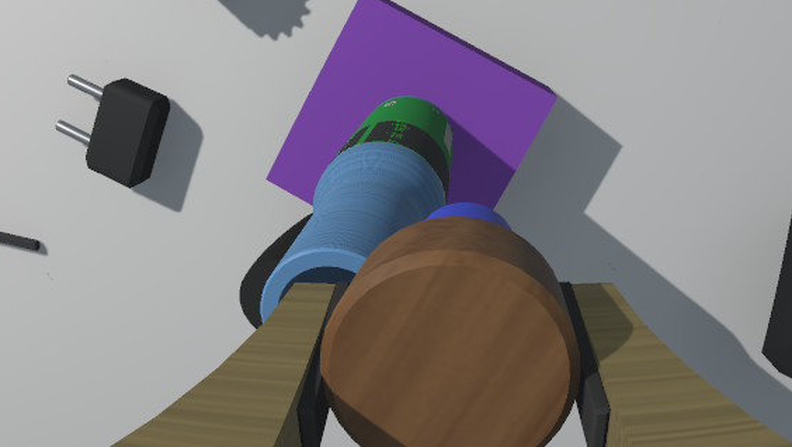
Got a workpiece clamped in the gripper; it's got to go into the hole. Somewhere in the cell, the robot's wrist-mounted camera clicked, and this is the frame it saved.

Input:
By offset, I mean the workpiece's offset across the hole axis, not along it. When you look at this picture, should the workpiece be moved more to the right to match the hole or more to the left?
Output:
left
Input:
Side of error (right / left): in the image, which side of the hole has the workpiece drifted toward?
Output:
Right
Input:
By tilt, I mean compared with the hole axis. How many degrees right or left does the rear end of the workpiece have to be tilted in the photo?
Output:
3° right.
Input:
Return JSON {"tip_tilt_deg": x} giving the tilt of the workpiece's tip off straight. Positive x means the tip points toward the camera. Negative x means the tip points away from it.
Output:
{"tip_tilt_deg": -5}
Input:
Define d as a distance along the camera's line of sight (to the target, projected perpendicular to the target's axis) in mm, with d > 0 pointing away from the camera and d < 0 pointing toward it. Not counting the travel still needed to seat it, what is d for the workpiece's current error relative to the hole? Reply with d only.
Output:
-16.0
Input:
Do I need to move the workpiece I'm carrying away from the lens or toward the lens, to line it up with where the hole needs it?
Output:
I need to move it away from the lens.
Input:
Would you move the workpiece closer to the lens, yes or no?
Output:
No
